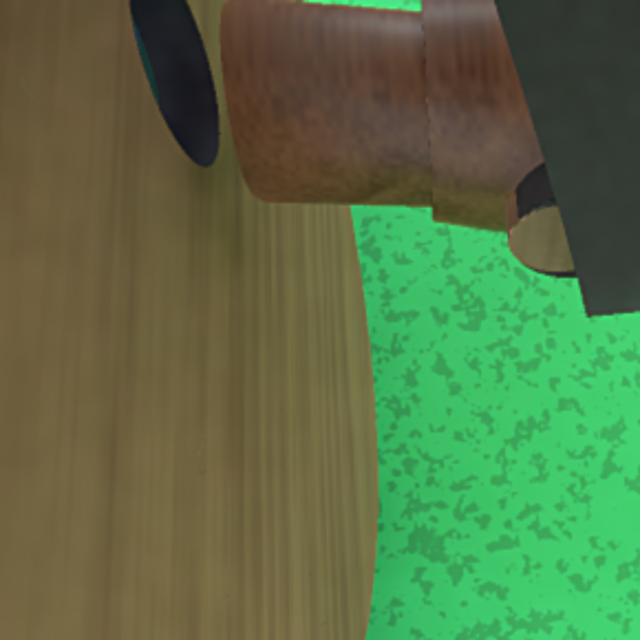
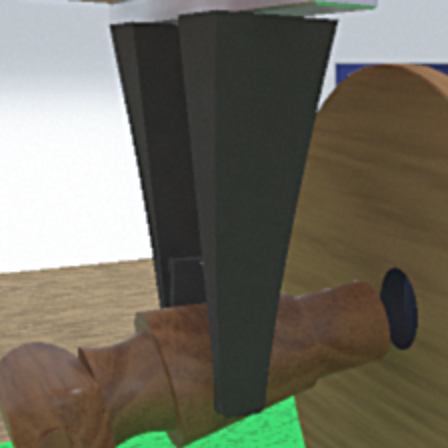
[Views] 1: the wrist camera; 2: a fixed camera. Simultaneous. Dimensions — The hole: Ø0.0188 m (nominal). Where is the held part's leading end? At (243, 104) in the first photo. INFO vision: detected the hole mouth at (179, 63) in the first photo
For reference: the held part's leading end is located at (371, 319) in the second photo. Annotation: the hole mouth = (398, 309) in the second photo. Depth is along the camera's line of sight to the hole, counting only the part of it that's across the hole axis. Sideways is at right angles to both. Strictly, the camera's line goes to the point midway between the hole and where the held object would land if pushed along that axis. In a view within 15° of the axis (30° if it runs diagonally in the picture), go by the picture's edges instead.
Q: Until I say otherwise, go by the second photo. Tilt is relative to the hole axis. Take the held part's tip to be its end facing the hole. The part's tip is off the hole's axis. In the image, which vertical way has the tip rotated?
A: Up
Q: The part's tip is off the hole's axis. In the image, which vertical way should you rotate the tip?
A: Down
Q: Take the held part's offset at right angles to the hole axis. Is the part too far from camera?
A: Yes
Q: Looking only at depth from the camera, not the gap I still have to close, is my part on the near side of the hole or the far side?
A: It's on the far side.
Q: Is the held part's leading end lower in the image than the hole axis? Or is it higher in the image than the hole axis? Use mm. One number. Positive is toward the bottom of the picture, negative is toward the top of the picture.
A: 1.6
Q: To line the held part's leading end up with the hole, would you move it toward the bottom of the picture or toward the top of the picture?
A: Up
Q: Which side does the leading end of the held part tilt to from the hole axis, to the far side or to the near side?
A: Near side
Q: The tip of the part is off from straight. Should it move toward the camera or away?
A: away
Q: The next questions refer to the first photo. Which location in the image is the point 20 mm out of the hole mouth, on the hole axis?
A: (384, 53)
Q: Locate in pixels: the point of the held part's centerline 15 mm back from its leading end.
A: (396, 112)
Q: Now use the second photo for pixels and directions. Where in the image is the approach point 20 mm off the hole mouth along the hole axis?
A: (315, 319)
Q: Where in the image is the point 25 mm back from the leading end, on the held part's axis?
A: (268, 349)
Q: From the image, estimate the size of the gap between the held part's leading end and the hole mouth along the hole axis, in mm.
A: 5.2 mm
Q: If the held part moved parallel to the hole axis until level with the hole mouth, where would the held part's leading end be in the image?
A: (392, 316)
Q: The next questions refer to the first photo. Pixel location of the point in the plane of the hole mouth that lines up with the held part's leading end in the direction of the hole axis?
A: (190, 107)
